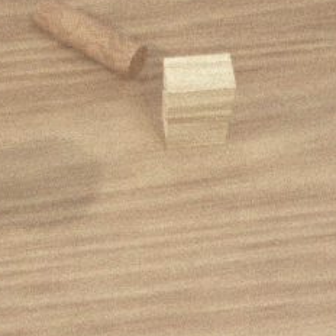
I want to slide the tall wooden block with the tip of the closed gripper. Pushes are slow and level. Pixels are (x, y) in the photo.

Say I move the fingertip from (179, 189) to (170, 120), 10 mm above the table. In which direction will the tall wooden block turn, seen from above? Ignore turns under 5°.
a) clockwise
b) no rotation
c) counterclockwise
a
